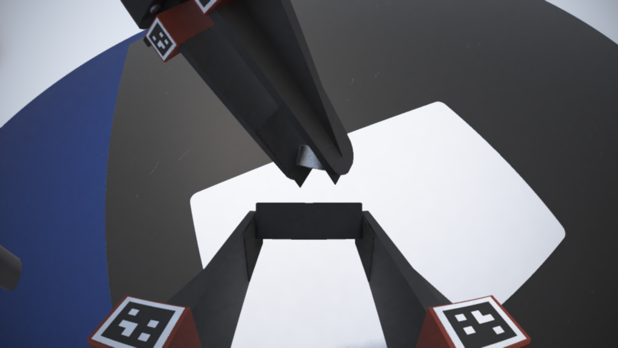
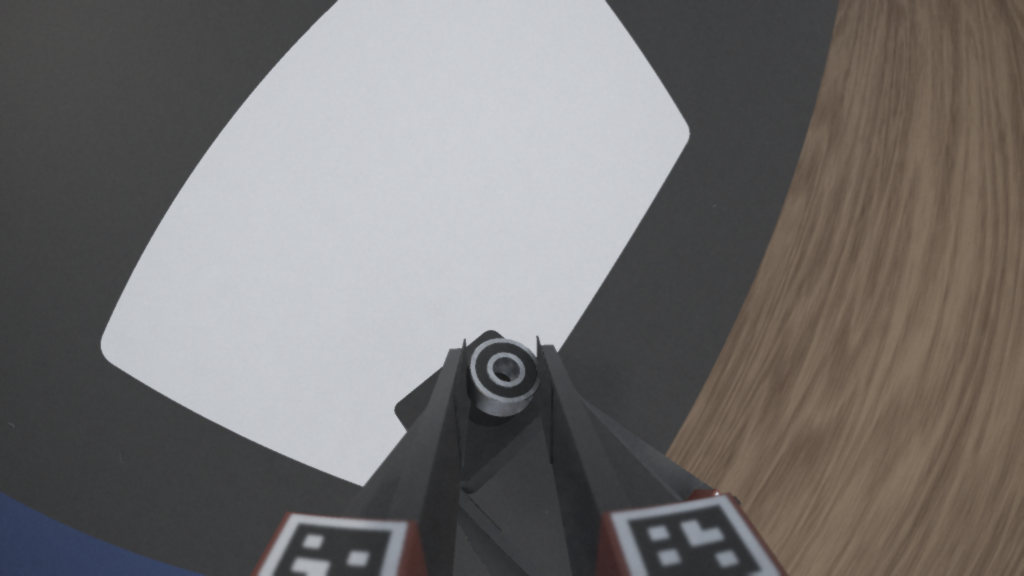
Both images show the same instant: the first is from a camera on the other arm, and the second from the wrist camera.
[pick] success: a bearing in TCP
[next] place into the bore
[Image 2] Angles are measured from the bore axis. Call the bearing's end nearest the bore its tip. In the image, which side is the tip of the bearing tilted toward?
Left

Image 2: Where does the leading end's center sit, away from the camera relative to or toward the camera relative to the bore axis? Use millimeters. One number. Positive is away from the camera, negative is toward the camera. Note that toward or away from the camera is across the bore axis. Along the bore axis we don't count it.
-5

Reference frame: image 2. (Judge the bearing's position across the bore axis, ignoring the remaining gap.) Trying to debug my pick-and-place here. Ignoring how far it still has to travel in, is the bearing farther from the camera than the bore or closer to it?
Closer
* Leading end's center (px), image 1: (317, 169)
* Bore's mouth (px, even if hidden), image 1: (316, 205)
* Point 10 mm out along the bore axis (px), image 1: (316, 185)
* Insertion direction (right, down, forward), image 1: [0.00, 0.98, -0.20]
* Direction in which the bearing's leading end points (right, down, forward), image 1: [-0.20, 0.98, 0.00]
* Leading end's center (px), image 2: (499, 384)
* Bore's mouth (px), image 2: (490, 397)
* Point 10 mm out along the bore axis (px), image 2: (487, 383)
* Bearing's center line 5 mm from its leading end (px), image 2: (502, 376)
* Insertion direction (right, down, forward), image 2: [0.05, 0.64, 0.77]
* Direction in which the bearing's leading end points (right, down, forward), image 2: [-0.24, 0.62, 0.75]
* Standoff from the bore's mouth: 17 mm
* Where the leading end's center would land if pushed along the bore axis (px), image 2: (502, 407)
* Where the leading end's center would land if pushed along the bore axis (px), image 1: (317, 204)
